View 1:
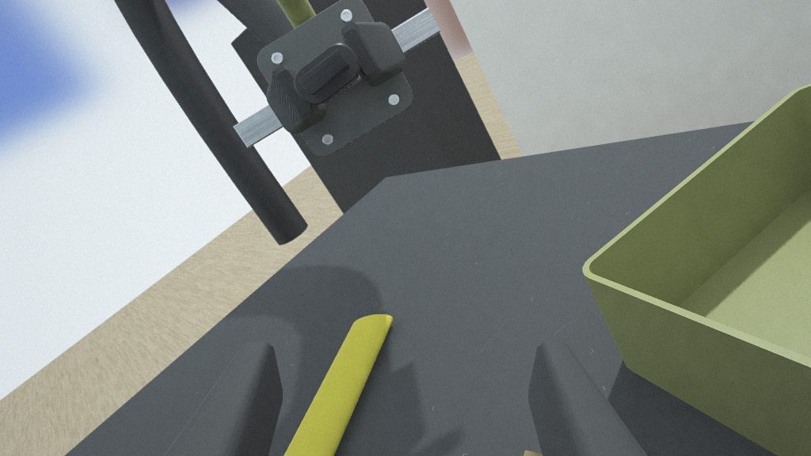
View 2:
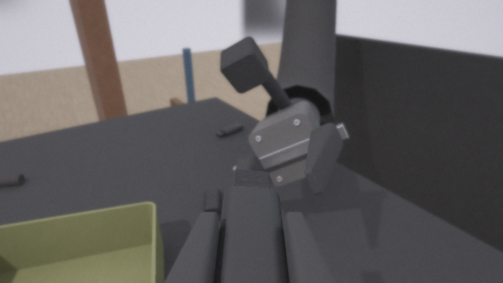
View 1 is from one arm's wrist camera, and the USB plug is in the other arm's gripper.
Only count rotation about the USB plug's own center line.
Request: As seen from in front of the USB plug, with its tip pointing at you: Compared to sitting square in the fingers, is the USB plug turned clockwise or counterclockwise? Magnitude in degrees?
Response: 6° counterclockwise
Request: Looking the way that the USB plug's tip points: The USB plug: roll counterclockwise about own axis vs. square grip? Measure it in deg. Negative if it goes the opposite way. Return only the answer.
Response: -6
